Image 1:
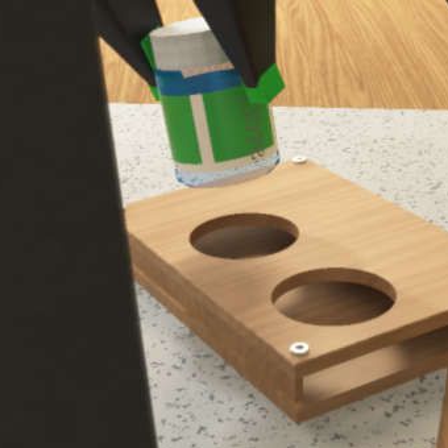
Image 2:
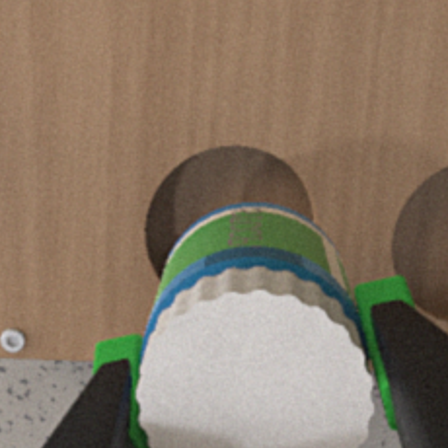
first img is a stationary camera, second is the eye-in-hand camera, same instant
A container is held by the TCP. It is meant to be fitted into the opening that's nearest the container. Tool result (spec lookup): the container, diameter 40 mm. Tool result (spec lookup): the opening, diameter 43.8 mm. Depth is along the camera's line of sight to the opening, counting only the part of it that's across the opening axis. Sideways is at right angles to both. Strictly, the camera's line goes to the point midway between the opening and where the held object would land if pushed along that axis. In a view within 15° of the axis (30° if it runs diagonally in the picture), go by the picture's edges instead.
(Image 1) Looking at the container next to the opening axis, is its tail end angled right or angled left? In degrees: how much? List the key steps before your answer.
Leading end at [228, 172]
50 mm back along its center line: [204, 39]
If it were straight, that would be at [220, 40]
The difference has a component of 15.5 px left
At about 2.8 px/mm, that's 15.5 / 2.8 = 5.5 mm
Its tail end leans asin(5.5 / 50) = 6° that way, so its leading end points right
So: Left, 6°

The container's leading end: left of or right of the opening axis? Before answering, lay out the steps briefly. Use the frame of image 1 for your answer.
Leading end at [228, 172], opening at [244, 235]
Gap along the axis ≈ 28.2 mm
Pushed straight in, it lands at [233, 240]
Its miss has a component of 10.9 px left
Scale that way ≈ 2.54 px/mm
Offset = 10.9 / 2.54 = 4.3 mm
So: Left

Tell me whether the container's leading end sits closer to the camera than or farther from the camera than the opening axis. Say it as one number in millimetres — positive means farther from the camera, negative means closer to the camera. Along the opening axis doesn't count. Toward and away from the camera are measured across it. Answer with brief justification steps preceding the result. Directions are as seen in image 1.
Image 1: leading end at [228, 172], opening at [244, 235]
Image 2: leading end at [254, 288], opening at [231, 232]
Let g be the gap along the axis, d the offset away from image 1's camera, and s the offset to the right in image 1
s ≈ -4.3 mm
In image 1 it looks 23.8 mm out along the axis: 0.91 g + 0.42 d = 23.8
In image 2 it looks 13.1 mm out along the axis: 0.26 g - 0.83 d - 0.49 s = 13.1
Solving: g = 28.2 mm, d = -4.4 mm
So: -4.4

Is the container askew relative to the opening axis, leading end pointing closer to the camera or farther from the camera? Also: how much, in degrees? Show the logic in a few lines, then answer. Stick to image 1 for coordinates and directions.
Leading end at [228, 172]
50 mm back along its center line: [204, 39]
If it were straight, that would be at [220, 40]
The difference has a component of 3.6 px farther from the camera
At about 0.72 px/mm, that's 3.6 / 0.72 = 5.0 mm
Its tail end leans asin(5.0 / 50) = 6° that way, so its leading end points closer to the camera
So: Closer, 6°
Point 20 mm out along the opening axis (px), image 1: [241, 187]
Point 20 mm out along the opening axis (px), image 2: [242, 252]
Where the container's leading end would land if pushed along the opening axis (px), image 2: [237, 255]

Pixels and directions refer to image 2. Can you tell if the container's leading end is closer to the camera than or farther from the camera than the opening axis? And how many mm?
Farther, 6.0 mm
